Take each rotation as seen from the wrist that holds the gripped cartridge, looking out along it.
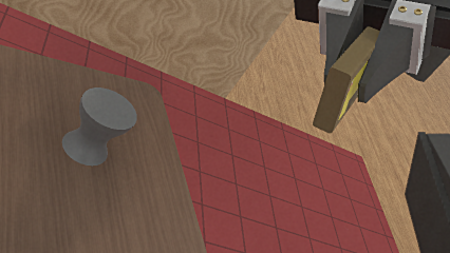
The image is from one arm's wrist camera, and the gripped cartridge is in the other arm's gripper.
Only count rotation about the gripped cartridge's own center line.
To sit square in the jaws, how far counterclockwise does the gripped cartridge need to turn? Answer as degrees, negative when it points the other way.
-11
